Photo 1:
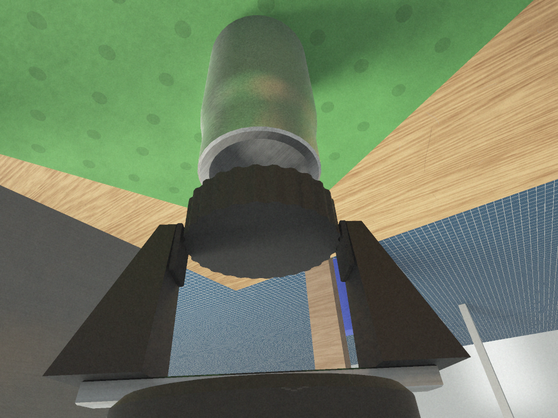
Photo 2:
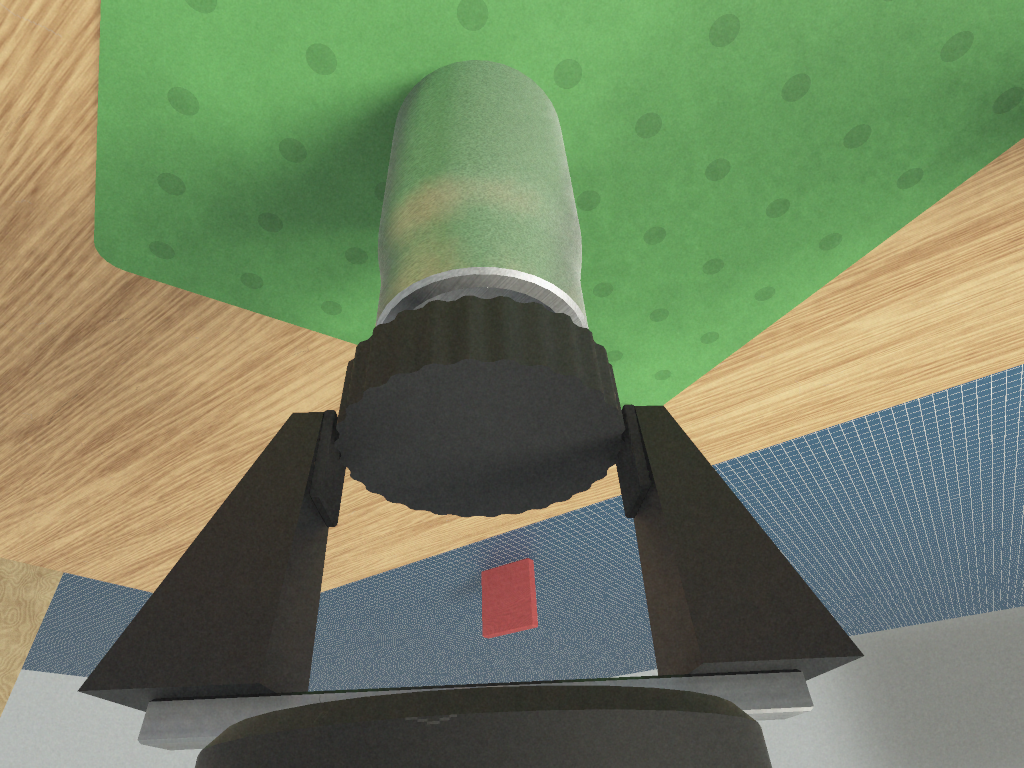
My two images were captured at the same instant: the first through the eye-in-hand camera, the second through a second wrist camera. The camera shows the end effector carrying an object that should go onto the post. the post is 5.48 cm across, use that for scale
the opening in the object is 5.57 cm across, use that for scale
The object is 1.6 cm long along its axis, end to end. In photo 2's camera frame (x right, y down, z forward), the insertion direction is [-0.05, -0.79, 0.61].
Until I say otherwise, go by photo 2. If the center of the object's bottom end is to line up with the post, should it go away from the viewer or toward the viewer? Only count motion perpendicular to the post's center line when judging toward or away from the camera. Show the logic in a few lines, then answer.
Photo 2: leading end at [481, 394], post at [482, 352]
Photo 1: leading end at [262, 214], post at [260, 178]
Let g be the gap along the axis, d the offset away from photo 2's camera, and s the offset to the right in photo 2
s ≈ -0.6 mm
In photo 2 it looks 9.7 mm out along the axis: 0.76 g + 0.65 d = 9.7
In photo 1 it looks 15.4 mm out along the axis: 0.73 g - 0.68 d + 0.01 s = 15.4
Solving: g = 16.8 mm, d = -4.7 mm
Answer: away
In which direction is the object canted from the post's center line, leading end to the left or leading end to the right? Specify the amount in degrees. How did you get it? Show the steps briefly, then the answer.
Leading end at [481, 394]
10 mm back along its center line: [481, 429]
If it were straight, that would be at [482, 430]
The difference has a component of 0.1 px to the left
At about 4.54 px/mm, that's 0.1 / 4.54 = 0.0 mm
Its back end leans asin(0.0 / 10) = 0° that way
Answer: 0°
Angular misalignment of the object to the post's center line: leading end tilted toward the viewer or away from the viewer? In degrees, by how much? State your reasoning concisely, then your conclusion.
If it were straight, the object would be seen about 54° from end-on
It's seen about 52° from end-on
Its back end leans 54 - 52 = 2° toward the viewer, so its leading end points away from the viewer
Answer: away, 2°
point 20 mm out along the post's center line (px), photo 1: [260, 214]
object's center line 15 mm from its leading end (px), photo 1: [262, 245]
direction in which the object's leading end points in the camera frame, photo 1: [-0.05, -0.81, 0.58]
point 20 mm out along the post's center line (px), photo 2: [484, 416]
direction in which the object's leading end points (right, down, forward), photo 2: [-0.05, -0.78, 0.63]
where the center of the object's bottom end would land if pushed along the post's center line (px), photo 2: [480, 340]
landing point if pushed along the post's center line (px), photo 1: [261, 185]
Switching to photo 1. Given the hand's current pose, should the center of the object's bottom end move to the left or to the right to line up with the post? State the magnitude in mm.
left, 0.6 mm
